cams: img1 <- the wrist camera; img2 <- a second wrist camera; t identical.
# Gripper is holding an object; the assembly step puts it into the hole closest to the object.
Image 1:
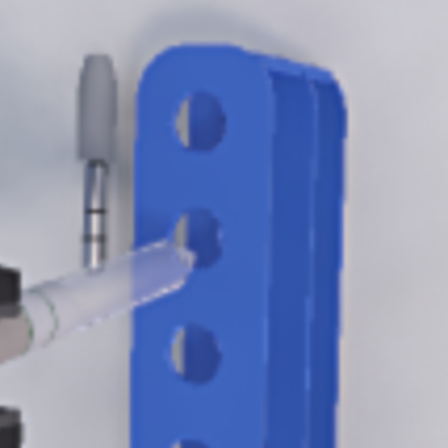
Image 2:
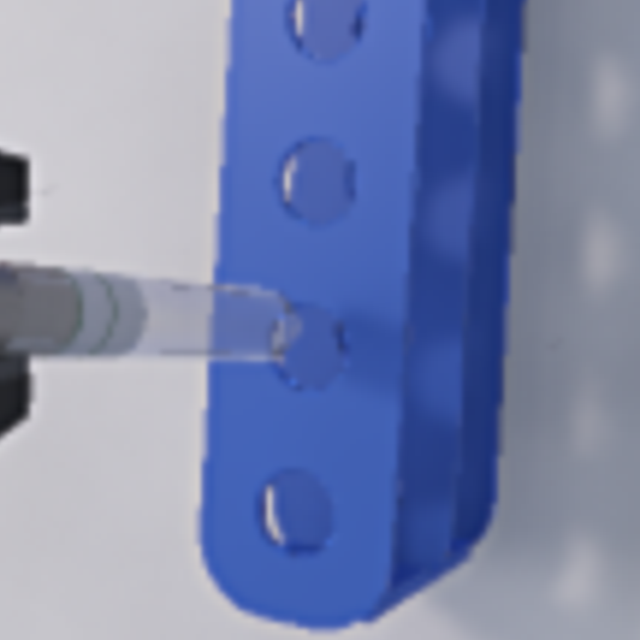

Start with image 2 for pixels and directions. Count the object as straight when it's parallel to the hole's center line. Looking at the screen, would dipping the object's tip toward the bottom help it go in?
No

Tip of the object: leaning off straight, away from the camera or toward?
Away

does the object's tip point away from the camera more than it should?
yes

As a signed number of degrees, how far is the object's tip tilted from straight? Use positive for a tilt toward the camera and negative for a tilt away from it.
-2°

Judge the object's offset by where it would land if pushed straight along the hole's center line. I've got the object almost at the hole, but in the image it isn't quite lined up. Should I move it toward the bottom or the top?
bottom

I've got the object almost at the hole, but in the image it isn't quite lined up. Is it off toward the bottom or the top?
top
